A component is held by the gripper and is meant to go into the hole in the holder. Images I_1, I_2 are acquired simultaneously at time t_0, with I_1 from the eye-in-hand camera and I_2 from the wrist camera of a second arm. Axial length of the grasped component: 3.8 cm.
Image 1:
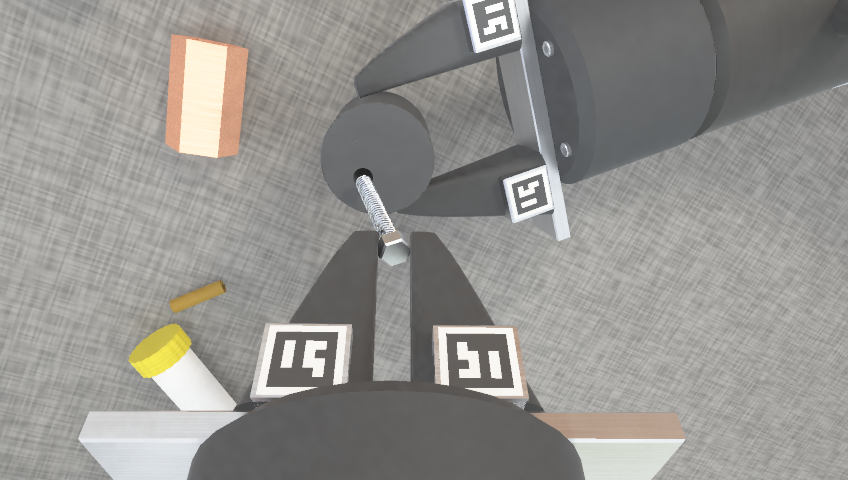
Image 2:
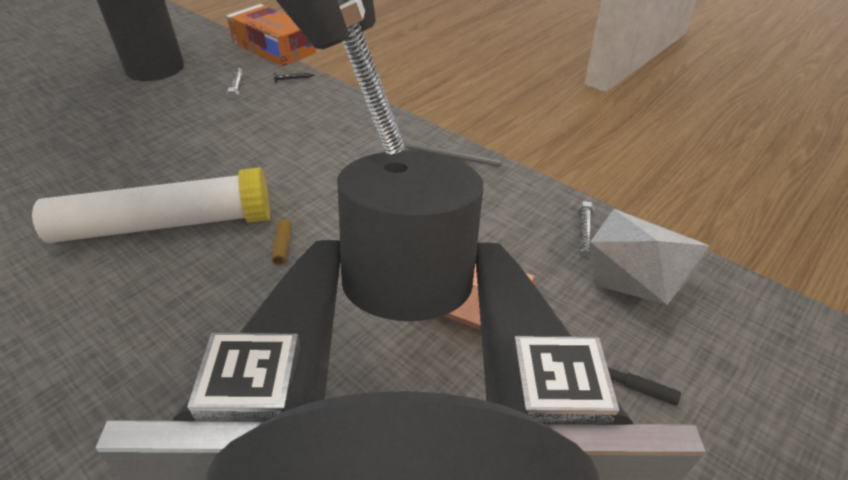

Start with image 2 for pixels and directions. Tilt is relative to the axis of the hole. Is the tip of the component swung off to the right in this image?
Yes.
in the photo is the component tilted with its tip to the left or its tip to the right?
right
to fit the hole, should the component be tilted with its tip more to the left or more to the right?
left
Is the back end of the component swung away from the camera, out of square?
No
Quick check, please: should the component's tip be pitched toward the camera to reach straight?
Yes
